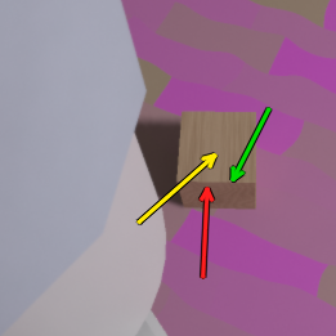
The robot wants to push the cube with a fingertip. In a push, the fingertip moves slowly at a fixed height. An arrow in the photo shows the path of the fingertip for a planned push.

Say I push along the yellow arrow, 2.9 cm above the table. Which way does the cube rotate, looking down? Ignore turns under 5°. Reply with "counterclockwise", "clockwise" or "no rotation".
no rotation
